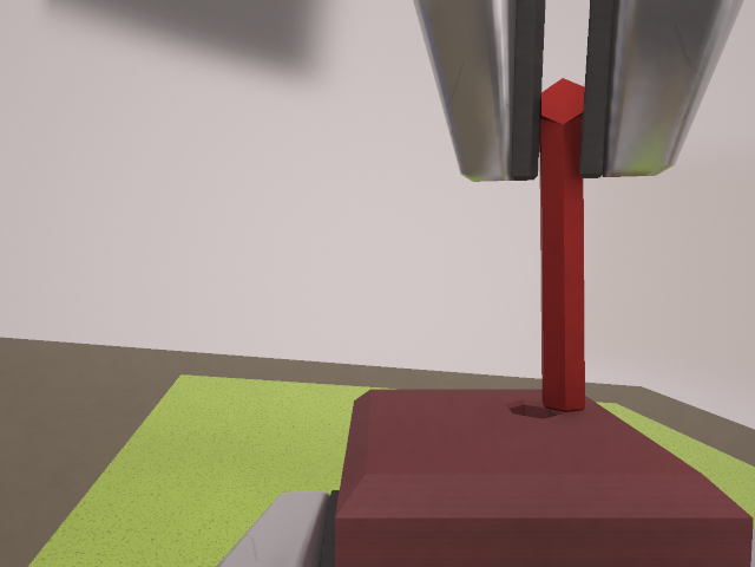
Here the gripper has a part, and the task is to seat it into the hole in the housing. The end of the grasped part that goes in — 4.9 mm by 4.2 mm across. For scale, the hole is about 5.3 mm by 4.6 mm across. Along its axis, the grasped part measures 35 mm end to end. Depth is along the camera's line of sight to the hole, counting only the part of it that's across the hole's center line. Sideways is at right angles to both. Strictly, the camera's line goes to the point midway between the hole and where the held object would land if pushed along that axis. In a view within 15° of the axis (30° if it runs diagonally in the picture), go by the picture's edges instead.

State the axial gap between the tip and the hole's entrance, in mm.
0 mm
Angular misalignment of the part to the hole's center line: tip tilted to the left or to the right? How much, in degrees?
Right, 2°
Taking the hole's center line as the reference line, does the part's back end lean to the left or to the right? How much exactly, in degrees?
Left, 2°
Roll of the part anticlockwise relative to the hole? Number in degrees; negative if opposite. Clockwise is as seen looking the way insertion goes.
-16
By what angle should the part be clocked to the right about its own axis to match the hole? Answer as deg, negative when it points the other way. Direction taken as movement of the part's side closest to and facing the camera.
16
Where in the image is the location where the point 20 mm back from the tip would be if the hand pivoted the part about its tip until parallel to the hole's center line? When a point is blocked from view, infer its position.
x=567, y=226
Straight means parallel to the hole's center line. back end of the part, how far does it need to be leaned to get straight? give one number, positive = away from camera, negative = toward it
-2°
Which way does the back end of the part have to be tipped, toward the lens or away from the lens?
Toward the lens
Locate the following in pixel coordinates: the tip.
x=562, y=406
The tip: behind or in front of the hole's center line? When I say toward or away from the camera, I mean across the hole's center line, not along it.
Behind
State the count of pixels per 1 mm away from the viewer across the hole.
2.9
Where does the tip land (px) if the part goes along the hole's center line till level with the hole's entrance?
x=562, y=408
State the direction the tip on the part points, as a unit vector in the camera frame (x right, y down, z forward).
[0.02, 1.00, 0.02]
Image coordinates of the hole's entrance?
x=532, y=408
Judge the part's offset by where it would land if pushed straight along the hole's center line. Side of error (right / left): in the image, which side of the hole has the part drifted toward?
Right
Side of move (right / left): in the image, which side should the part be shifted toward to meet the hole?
Left
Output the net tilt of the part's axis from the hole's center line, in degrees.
2°
